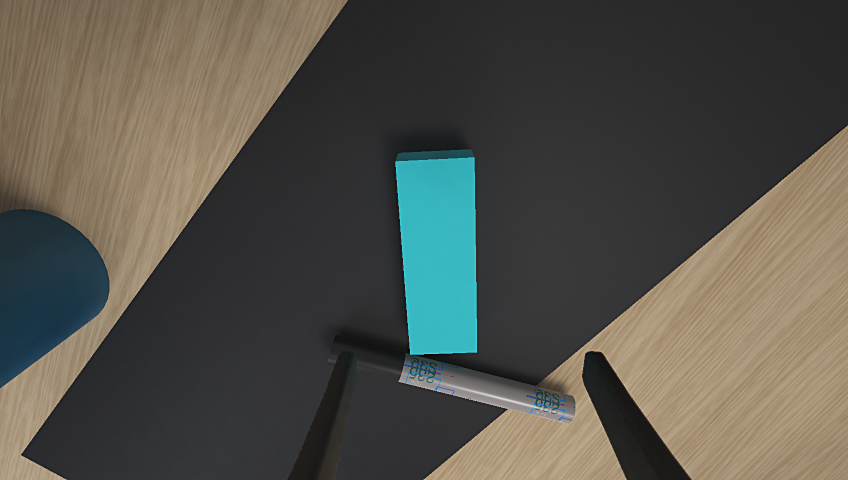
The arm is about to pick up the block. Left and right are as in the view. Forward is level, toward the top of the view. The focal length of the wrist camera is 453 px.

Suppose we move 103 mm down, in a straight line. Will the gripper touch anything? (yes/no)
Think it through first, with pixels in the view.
Path of the gripper's tip: (469, 365) to (453, 235)
Height above the table: 113 mm to 10 mm
Nothing is in the way.
Answer: no

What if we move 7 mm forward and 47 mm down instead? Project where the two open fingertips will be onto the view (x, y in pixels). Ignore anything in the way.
(375, 271) and (546, 271)

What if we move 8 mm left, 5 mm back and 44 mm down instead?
(354, 303) and (523, 303)
